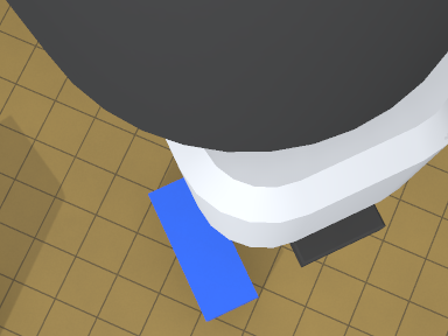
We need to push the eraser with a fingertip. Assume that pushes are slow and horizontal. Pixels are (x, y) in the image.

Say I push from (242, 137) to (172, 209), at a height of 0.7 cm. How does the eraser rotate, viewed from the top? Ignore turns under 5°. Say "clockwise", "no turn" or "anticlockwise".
anticlockwise
